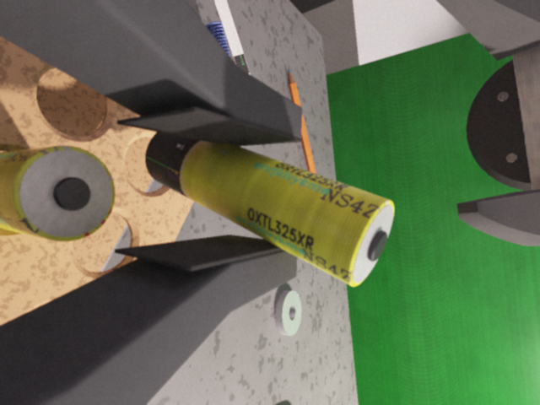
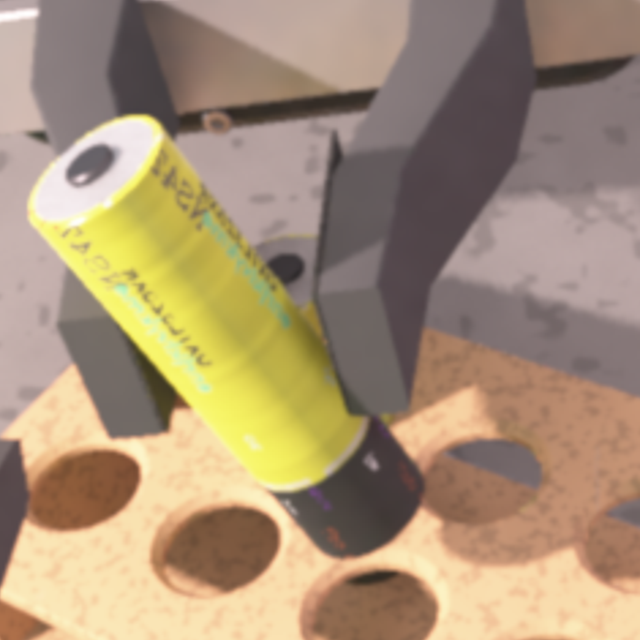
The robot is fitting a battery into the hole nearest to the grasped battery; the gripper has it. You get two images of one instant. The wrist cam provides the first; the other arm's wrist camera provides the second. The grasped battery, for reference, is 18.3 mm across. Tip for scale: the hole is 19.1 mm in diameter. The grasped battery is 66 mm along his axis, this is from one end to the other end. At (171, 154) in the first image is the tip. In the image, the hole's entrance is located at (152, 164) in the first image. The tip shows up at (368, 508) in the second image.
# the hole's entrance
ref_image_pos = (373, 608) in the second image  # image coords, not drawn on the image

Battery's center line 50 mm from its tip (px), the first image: (310, 216)
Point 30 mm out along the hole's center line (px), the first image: (216, 162)
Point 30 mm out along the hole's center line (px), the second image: (328, 471)
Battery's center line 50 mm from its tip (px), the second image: (166, 260)
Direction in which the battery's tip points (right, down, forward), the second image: [0.46, 0.62, 0.63]
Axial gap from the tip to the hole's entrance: 16 mm
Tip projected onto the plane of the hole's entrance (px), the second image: (390, 579)
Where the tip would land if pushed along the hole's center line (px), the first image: (139, 156)
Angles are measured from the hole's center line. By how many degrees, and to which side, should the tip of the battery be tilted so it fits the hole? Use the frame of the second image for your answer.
16.8° to the left
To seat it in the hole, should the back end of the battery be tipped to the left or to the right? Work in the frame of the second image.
right
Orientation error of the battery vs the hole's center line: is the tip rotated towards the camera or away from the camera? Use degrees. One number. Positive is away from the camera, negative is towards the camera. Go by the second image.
-6.0
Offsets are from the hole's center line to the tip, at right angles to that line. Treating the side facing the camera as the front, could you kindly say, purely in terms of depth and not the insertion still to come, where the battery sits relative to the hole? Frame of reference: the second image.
Behind it
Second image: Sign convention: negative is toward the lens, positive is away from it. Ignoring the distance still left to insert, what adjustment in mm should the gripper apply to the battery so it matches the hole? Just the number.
-4
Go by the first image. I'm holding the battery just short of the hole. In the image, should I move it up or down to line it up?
down
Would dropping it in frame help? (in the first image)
Yes
